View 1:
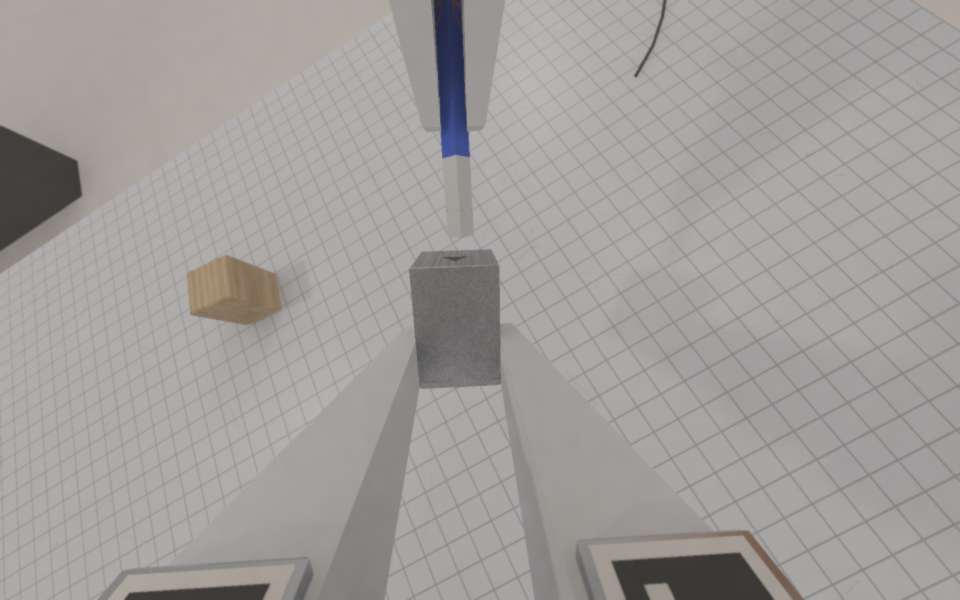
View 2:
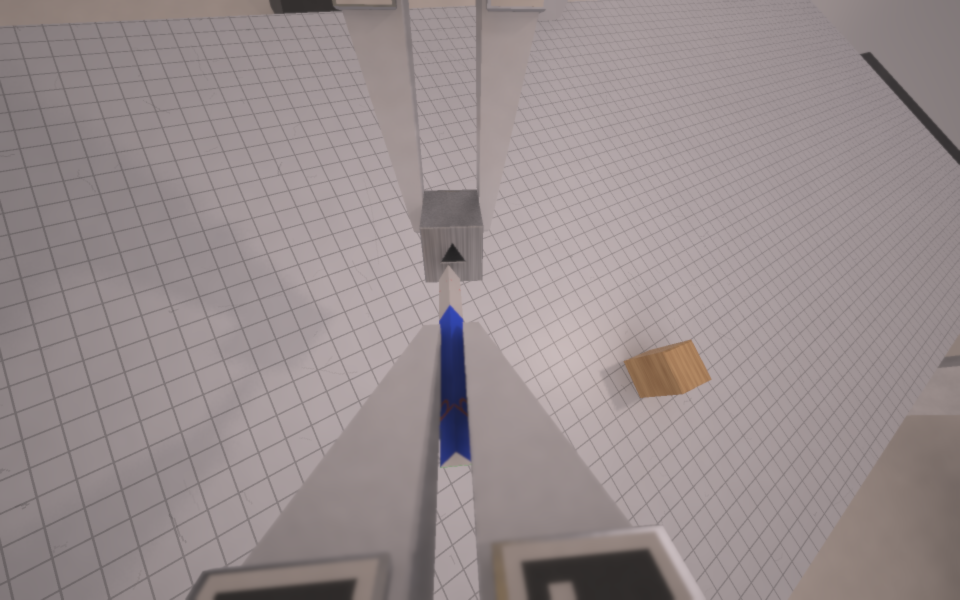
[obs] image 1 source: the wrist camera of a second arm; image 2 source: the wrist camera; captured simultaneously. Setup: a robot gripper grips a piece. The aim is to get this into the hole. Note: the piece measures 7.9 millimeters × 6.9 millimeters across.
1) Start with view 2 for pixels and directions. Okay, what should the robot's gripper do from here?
Move the piece 1.6 mm right and 4.8 mm to the near side. Then push it straight in.

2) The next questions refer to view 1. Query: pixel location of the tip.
(460,236)

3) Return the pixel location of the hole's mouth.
(455,257)

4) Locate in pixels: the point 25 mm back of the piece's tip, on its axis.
(455,145)

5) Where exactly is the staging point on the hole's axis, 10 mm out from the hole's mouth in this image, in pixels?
(453,221)

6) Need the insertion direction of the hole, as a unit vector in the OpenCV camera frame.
[0.03, 0.96, 0.29]

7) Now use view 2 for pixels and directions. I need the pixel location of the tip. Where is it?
(449,274)

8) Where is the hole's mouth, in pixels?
(452,256)

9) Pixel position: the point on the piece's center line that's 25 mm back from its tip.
(451,321)

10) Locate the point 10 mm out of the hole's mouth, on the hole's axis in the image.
(453,271)

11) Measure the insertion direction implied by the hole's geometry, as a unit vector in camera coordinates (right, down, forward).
[-0.08, -0.63, 0.78]

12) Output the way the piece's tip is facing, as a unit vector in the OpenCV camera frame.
[-0.09, -0.64, 0.76]

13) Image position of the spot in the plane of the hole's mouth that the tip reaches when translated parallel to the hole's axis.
(448,266)

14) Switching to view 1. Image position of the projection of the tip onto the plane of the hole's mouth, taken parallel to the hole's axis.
(461,254)

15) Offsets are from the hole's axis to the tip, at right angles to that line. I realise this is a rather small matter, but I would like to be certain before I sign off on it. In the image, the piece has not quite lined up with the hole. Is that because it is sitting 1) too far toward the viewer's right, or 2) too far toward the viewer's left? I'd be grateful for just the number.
1

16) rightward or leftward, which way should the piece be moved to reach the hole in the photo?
leftward
